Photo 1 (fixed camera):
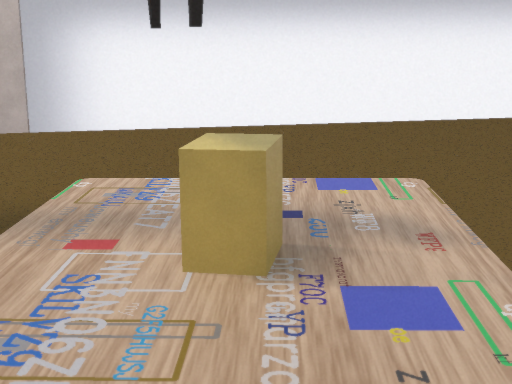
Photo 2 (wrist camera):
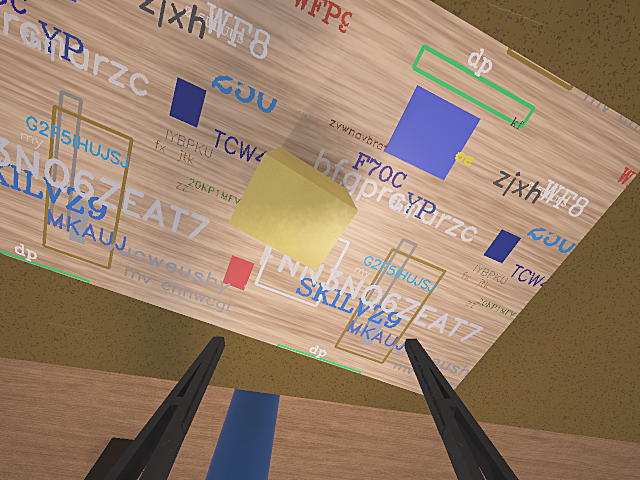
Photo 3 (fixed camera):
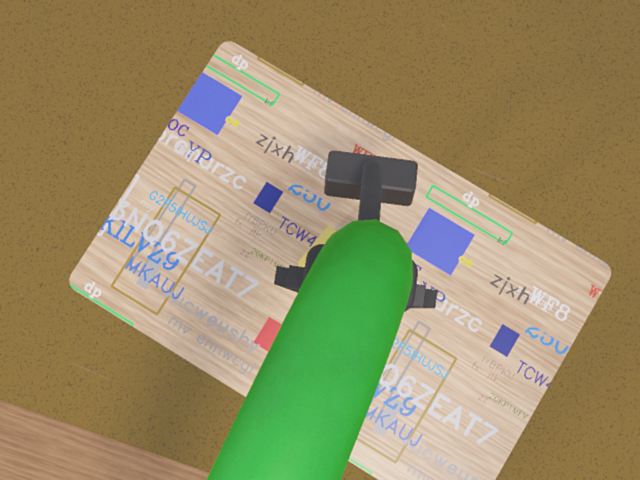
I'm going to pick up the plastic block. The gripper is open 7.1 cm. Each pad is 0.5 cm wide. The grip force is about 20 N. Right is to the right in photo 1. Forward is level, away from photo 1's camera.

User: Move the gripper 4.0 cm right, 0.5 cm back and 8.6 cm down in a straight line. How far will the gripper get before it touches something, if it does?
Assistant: About 6.4 cm
